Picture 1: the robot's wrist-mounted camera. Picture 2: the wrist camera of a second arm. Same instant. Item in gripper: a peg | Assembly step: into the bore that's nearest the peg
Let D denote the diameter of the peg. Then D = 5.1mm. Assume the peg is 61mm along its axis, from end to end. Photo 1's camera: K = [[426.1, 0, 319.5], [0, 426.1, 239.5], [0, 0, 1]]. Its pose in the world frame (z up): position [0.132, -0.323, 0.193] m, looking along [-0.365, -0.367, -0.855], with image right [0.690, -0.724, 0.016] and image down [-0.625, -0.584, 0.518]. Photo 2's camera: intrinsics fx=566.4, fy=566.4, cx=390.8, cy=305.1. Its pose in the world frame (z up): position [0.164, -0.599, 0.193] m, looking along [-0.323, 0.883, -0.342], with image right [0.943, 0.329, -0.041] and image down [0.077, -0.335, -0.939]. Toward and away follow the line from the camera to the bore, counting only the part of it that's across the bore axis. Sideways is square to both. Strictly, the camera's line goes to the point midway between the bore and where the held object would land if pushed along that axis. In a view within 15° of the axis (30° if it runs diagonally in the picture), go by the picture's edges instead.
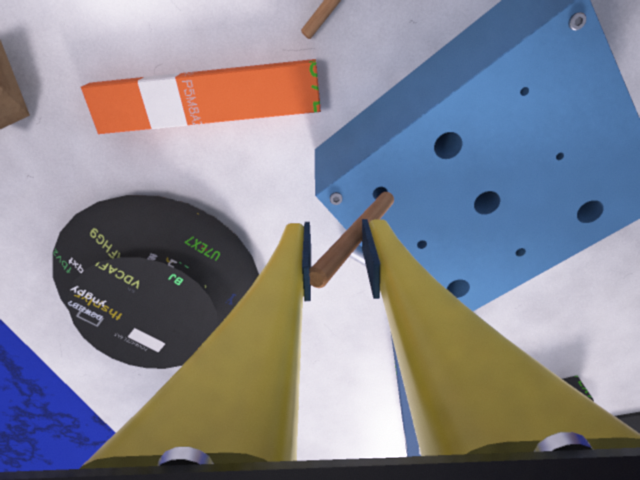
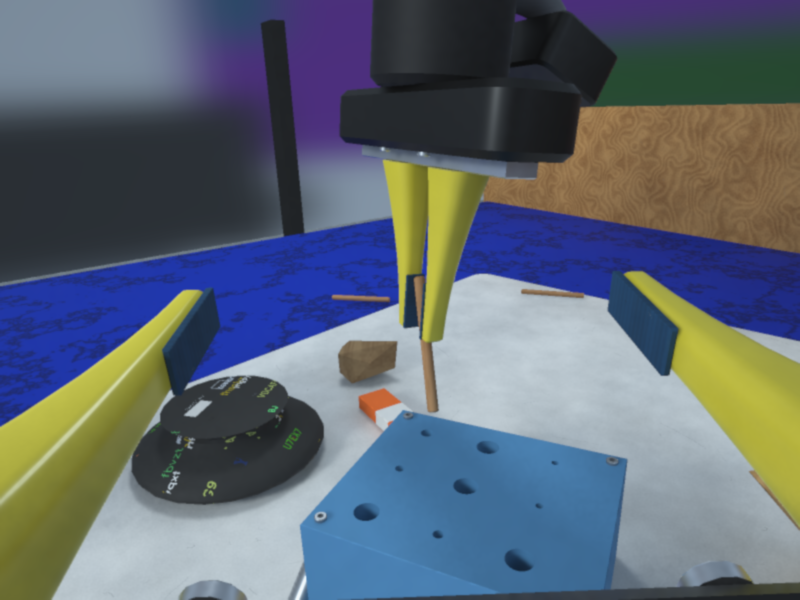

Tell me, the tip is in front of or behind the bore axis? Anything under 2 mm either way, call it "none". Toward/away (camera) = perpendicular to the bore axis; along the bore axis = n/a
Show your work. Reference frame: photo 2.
Photo 2: tip at (433, 412), bore at (427, 433)
Photo 1: tip at (387, 198), bore at (380, 193)
Let g be the gap along the axis, d the offset away from photo 2's camera, and s the offset to the right in photo 2
s ≈ 3.0 mm
In photo 2 it looks 9.1 mm out along the axis: 0.84 g + 0.54 d = 9.1
In photo 1 it looks 2.3 mm out along the axis: 0.45 g - 0.66 d - 0.6 s = 2.3
Solving: g = 10.3 mm, d = 0.8 mm
Final answer: none
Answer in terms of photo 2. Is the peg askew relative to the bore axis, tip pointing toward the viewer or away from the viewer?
toward
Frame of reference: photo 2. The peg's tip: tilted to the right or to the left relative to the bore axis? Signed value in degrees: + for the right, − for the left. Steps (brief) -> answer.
Tip at (433, 412)
50 mm back along its center line: (421, 301)
If it were straight, that would be at (431, 307)
The difference has a component of 9.5 px to the left
At about 2.3 px/mm, that's 9.5 / 2.3 = 4.1 mm
Its back end leans asin(4.1 / 50) = 5° that way, so its tip points to the right
Final answer: +5
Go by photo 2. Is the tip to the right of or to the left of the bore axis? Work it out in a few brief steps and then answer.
Tip at (433, 412), bore at (427, 433)
Gap along the axis ≈ 10.3 mm
Pushed straight in, it lands at (433, 432)
Its miss has a component of 6.7 px to the right
Scale that way ≈ 2.21 px/mm
Offset = 6.7 / 2.21 = 3.0 mm
Final answer: right
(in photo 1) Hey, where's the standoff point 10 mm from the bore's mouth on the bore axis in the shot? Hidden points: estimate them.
(384, 206)
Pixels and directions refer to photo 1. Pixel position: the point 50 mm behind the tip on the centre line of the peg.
(334, 258)
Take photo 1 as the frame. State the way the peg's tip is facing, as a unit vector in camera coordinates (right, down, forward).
[0.39, -0.37, 0.84]
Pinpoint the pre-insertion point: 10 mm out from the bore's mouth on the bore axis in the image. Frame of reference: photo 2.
(426, 413)
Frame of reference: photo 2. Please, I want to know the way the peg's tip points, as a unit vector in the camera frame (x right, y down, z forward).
[0.10, 0.99, -0.08]
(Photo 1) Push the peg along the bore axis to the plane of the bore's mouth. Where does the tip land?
(383, 186)
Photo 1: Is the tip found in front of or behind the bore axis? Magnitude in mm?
in front, 2.6 mm
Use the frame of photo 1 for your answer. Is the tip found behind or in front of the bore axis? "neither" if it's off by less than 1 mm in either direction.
in front
